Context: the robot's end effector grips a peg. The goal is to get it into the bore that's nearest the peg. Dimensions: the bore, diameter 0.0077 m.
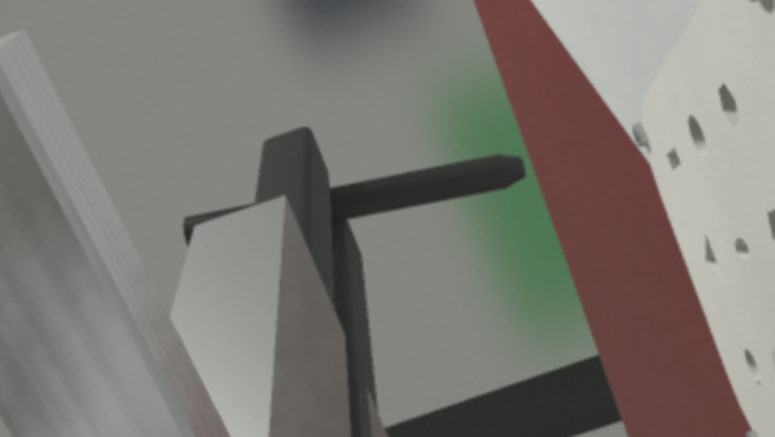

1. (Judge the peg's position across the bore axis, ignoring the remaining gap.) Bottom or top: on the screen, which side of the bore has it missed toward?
top
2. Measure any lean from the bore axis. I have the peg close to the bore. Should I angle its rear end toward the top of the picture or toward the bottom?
Bottom
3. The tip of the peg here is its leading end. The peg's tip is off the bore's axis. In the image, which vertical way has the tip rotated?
Down
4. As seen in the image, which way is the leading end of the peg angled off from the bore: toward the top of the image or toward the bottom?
bottom
